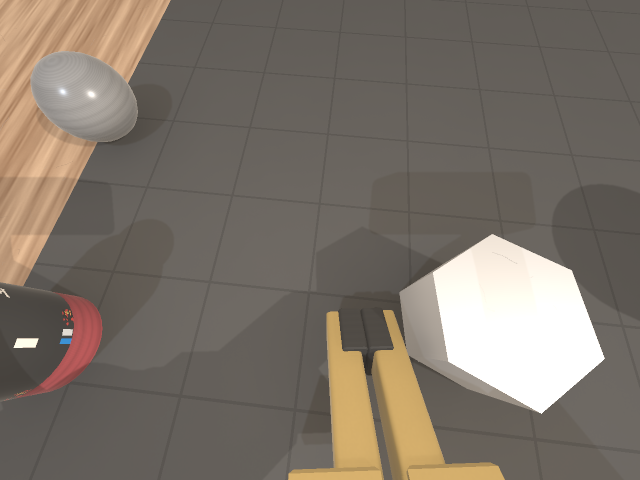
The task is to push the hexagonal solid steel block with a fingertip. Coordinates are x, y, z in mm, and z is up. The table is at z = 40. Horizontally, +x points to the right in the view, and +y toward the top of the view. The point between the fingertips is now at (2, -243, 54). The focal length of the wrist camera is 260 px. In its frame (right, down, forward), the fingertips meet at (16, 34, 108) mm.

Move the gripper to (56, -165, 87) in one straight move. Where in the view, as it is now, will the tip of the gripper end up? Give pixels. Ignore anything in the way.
(492, 113)

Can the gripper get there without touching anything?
No.

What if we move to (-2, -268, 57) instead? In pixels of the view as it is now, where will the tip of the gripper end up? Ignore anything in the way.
(352, 391)

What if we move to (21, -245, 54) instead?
(404, 325)

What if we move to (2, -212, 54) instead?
(355, 251)
